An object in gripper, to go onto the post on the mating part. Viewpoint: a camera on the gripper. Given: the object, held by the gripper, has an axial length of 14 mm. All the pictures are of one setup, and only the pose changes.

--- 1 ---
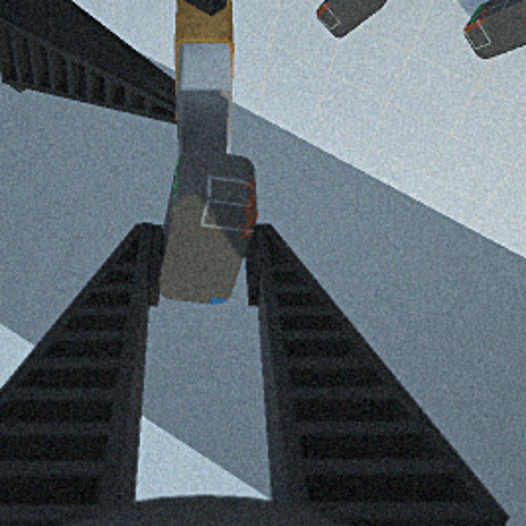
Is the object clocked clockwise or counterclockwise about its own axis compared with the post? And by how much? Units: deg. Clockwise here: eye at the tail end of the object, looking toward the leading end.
Clockwise, 10.6 degrees
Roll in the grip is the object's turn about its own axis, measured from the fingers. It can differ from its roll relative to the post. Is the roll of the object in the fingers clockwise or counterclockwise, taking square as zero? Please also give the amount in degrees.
Clockwise, 10.6 degrees
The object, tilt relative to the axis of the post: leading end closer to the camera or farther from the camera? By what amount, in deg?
Farther, 2.2 degrees
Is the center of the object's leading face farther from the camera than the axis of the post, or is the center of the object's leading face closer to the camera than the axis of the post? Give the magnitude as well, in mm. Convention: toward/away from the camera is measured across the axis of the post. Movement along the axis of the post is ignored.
Farther, 5.4 mm
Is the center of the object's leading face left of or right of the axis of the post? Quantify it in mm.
Right, 0.2 mm
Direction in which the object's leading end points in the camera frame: [-0.01, -0.75, 0.66]

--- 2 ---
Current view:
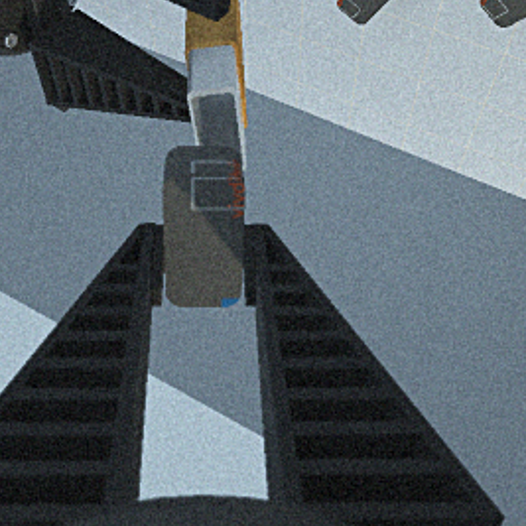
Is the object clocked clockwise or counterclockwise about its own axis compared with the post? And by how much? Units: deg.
Clockwise, 8.1 degrees
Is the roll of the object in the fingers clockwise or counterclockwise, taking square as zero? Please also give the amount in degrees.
0.0 degrees
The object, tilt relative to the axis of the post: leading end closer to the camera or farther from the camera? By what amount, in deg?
Farther, 17.0 degrees
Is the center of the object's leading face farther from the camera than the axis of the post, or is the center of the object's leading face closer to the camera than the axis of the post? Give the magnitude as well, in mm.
Closer, 3.2 mm
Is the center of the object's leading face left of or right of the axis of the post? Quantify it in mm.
Left, 3.7 mm
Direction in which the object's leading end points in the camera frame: [-0.02, -0.55, 0.83]

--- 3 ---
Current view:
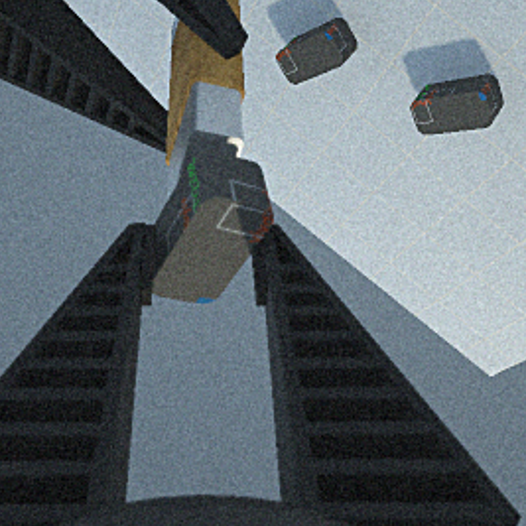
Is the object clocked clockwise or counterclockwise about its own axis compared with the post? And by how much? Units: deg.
Clockwise, 10.3 degrees
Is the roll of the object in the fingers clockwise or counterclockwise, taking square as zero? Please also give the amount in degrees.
Clockwise, 24.9 degrees
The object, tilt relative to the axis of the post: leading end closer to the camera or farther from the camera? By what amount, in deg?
Closer, 0.3 degrees
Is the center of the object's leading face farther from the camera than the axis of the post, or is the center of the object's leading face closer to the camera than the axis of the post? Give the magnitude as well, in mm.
Closer, 2.6 mm
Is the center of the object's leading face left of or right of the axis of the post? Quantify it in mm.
Left, 0.3 mm
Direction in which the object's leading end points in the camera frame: [-0.13, -0.77, 0.62]

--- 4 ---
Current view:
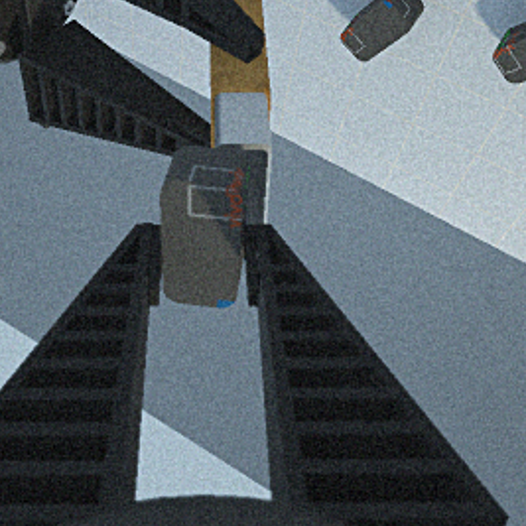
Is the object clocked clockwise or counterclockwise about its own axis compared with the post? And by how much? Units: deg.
Clockwise, 1.1 degrees
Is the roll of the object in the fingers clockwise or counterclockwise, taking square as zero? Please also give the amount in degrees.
Clockwise, 0.9 degrees
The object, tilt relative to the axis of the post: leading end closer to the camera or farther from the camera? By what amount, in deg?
Farther, 11.3 degrees
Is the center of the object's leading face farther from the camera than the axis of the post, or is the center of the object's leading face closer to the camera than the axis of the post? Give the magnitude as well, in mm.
Farther, 0.4 mm
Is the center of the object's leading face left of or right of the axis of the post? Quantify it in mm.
Left, 7.4 mm
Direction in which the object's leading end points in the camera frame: [0.14, -0.63, 0.76]

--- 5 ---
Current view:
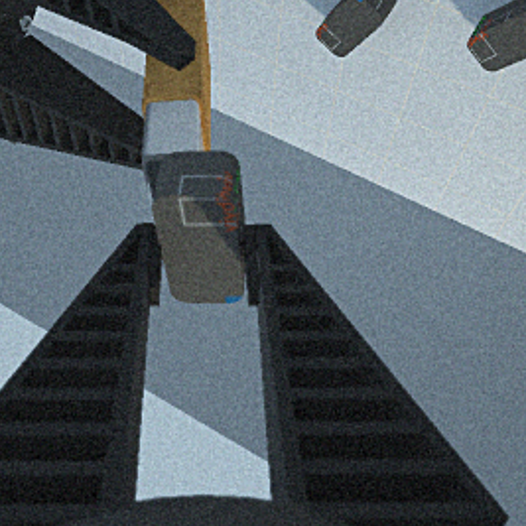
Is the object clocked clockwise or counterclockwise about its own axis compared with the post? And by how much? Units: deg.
Counterclockwise, 1.7 degrees
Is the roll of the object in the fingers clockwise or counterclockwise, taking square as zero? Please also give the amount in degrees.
Counterclockwise, 6.6 degrees
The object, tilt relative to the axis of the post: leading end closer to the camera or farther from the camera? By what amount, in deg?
Farther, 2.8 degrees
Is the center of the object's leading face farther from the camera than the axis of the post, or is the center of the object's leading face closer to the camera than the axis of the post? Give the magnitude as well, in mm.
Closer, 0.6 mm
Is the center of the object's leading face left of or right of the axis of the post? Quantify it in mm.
Right, 6.8 mm
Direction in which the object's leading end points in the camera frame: [0.09, -0.74, 0.67]

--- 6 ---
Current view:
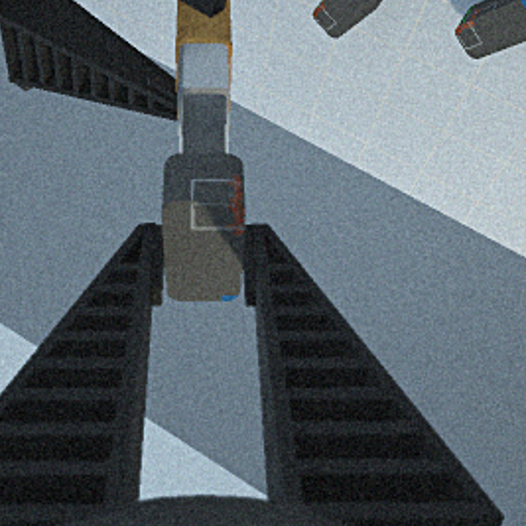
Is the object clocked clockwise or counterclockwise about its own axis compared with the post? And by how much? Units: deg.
0.0 degrees
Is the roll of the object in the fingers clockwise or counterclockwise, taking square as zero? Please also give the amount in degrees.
0.0 degrees
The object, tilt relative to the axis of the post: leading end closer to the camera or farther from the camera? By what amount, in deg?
0.0 degrees
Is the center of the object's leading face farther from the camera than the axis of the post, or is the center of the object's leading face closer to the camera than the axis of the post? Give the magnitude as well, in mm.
0.0 mm
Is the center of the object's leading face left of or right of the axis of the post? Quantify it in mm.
0.0 mm
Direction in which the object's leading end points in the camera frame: [-0.01, -0.77, 0.63]

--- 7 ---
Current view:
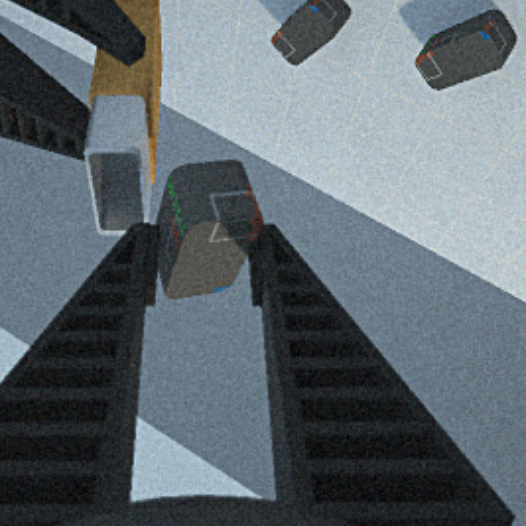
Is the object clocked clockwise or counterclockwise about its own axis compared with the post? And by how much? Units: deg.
Clockwise, 10.4 degrees
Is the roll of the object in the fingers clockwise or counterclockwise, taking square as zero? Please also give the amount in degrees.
Clockwise, 12.2 degrees
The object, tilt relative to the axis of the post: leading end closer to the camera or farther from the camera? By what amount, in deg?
Closer, 11.2 degrees
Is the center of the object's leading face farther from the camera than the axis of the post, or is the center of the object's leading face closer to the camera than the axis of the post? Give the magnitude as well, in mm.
Closer, 4.0 mm
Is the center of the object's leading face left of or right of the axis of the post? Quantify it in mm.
Right, 17.1 mm
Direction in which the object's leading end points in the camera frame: [-0.28, -0.86, 0.42]

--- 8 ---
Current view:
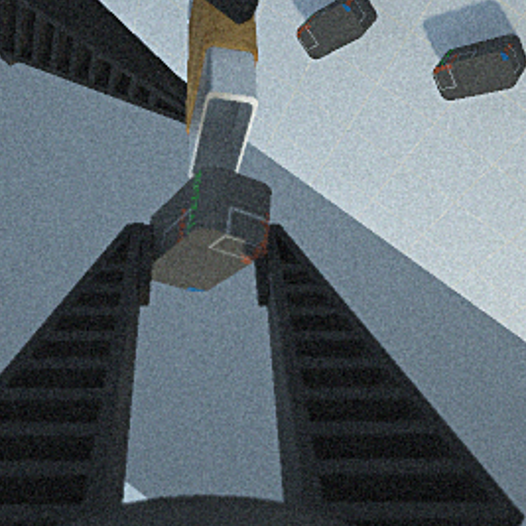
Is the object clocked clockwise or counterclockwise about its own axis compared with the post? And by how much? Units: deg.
Clockwise, 17.1 degrees
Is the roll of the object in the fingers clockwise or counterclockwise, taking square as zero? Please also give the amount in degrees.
Clockwise, 26.5 degrees
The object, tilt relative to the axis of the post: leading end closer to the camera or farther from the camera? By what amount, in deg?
Closer, 16.3 degrees
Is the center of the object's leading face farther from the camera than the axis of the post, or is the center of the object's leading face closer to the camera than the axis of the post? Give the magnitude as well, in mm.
Closer, 1.6 mm
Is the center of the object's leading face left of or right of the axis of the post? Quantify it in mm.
Left, 3.3 mm
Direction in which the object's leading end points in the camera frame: [0.10, -0.92, 0.39]
